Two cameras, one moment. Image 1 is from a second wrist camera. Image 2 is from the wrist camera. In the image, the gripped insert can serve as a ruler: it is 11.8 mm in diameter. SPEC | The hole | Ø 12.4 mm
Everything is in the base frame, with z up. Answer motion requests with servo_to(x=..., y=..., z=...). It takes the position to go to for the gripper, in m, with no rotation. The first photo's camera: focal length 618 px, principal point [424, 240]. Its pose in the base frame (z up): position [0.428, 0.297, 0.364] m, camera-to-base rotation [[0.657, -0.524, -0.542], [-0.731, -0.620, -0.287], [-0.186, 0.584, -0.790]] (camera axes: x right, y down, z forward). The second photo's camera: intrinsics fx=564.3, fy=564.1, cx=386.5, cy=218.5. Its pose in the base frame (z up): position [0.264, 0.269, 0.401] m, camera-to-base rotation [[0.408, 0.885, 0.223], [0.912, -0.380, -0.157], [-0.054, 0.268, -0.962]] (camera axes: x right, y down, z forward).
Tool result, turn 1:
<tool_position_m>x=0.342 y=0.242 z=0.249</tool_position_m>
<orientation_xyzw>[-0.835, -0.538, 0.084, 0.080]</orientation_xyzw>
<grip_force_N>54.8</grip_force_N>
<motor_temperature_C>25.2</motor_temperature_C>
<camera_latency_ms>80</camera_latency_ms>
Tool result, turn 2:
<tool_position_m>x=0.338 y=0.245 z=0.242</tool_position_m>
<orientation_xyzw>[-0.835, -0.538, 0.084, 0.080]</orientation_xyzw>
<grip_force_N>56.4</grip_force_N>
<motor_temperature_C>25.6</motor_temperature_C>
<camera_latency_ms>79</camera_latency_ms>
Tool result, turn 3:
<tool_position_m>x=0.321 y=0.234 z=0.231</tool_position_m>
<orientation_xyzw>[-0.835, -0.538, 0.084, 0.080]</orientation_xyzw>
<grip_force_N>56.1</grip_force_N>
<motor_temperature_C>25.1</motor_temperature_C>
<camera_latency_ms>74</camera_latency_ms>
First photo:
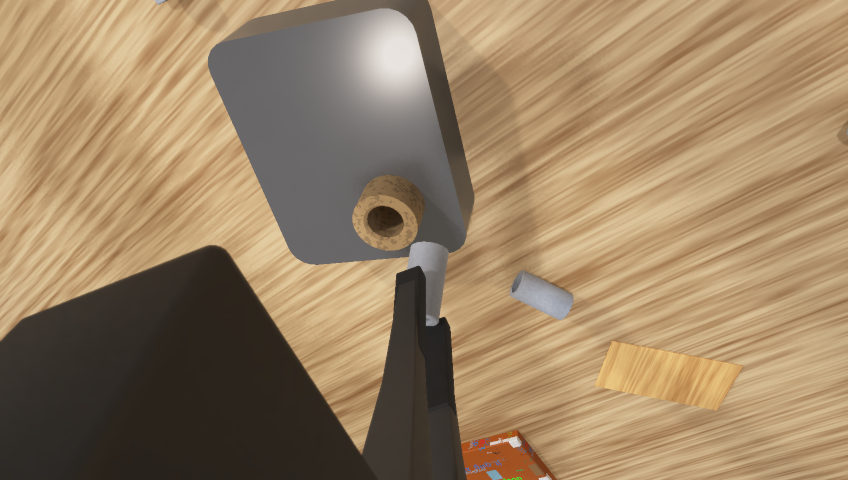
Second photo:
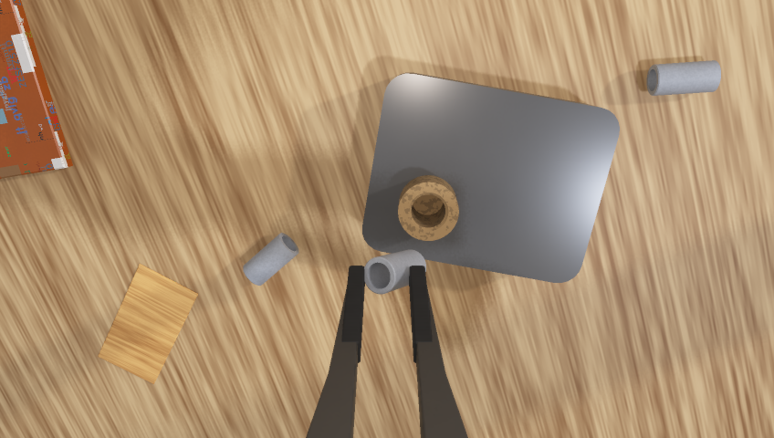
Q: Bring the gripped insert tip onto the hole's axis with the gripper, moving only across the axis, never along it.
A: servo_to(x=0.309, y=0.246, z=0.231)
